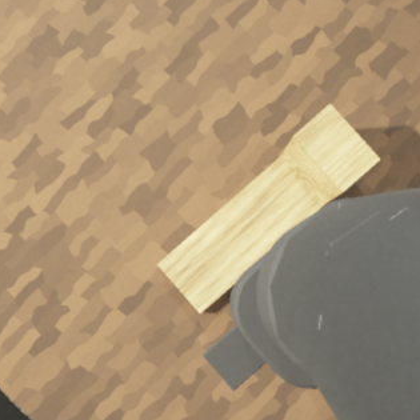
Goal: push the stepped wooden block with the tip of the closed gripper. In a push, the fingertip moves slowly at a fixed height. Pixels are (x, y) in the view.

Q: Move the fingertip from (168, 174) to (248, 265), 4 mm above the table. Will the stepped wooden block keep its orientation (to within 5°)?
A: No
